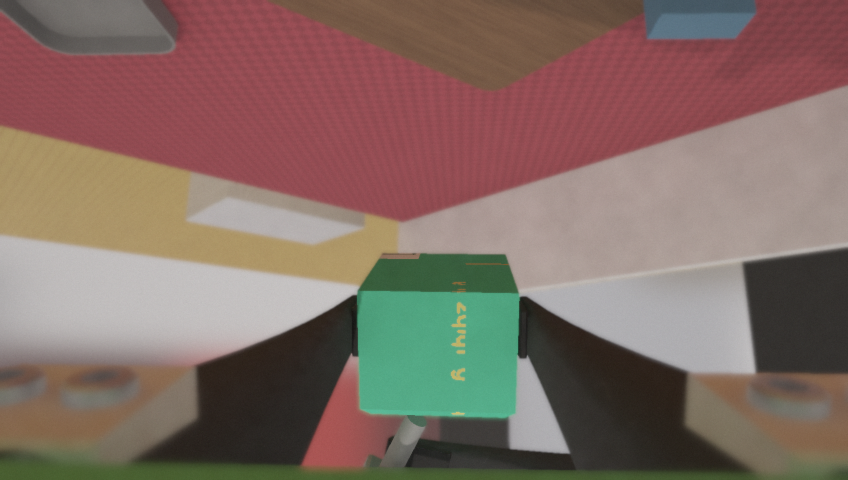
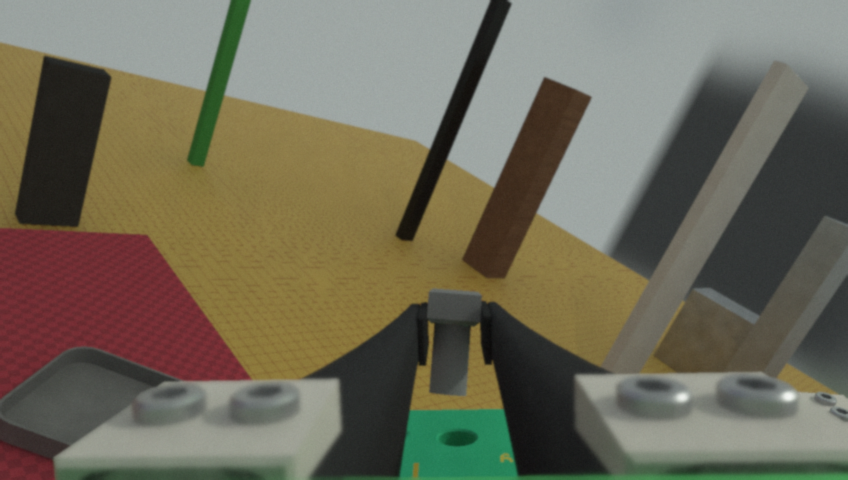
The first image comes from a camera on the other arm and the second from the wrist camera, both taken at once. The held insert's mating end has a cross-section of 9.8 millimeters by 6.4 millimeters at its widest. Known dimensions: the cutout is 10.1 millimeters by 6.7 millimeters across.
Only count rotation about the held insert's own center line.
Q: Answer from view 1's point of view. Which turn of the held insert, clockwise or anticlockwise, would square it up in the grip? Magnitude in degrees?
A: Anticlockwise, 1 degree
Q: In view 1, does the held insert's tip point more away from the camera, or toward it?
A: Toward
